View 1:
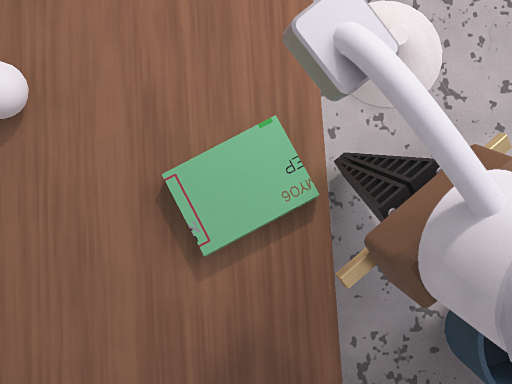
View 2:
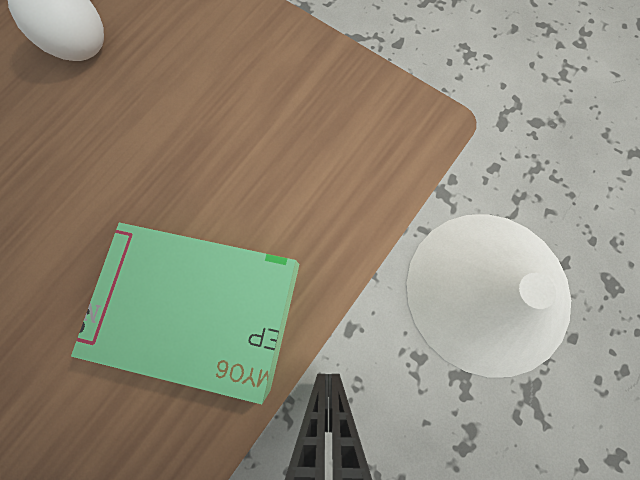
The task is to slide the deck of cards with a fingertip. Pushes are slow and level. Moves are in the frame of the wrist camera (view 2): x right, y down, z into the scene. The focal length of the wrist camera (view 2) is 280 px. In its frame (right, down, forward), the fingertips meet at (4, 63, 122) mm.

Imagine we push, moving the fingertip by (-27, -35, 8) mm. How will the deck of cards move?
It slides, and turns counterclockwise by about 10° (seen from above).
